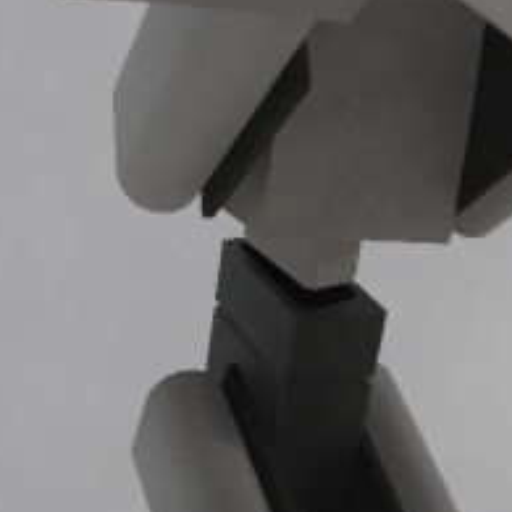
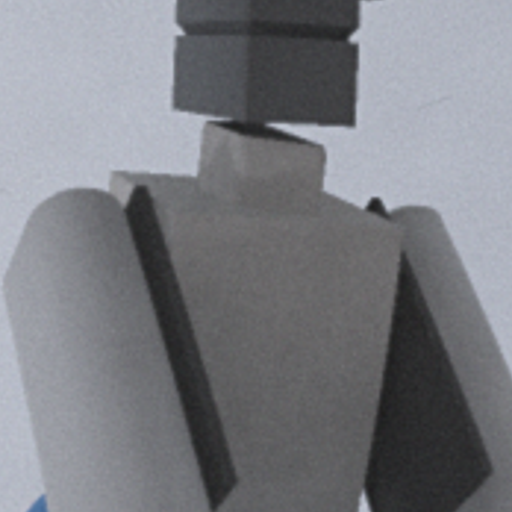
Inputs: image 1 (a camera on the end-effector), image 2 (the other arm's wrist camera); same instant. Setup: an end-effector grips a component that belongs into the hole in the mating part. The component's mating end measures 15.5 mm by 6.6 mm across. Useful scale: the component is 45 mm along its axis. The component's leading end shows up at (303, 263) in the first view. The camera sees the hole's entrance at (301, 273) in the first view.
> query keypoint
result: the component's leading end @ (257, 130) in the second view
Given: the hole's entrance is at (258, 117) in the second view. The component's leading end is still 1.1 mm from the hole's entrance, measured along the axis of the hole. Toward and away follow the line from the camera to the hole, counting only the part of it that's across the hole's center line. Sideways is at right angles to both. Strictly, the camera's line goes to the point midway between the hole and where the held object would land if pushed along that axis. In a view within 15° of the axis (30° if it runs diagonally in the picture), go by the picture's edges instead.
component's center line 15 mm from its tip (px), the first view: (323, 110)
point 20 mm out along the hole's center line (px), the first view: (329, 71)
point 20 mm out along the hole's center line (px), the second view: (241, 358)
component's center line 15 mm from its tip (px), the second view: (236, 308)
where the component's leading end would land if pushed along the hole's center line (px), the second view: (258, 117)
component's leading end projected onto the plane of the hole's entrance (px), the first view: (301, 273)
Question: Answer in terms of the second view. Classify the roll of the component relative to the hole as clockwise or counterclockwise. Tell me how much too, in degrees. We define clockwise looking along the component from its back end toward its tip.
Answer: 0°
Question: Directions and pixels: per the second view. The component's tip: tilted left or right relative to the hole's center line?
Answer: right
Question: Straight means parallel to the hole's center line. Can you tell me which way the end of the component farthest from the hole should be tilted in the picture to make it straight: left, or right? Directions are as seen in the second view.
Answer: Right
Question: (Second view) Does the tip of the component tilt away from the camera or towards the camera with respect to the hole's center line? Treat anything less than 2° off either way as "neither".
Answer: towards
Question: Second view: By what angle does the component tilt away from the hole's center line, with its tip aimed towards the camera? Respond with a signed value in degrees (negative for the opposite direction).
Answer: +3
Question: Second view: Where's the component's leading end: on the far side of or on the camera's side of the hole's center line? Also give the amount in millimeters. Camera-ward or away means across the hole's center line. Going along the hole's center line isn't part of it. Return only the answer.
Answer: 0.0 mm
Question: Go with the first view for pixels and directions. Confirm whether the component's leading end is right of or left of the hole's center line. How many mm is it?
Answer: 0.0 mm
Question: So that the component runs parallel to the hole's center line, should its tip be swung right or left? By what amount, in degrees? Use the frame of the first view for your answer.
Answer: 0°
